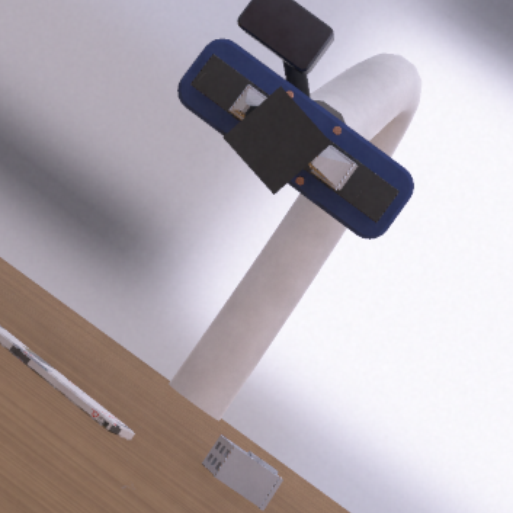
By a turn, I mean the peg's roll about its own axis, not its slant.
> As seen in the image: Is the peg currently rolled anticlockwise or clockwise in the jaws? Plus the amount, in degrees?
clockwise, 12°
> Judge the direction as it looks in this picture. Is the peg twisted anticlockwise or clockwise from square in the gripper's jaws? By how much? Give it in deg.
clockwise, 12°
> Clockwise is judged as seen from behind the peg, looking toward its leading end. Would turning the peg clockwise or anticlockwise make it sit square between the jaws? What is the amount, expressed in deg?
clockwise, 12°
